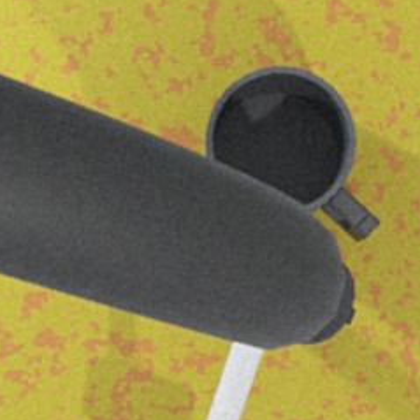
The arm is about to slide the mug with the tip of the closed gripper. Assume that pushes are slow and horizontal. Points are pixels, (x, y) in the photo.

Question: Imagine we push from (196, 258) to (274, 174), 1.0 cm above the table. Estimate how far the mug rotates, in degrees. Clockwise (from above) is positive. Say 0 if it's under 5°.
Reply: 0
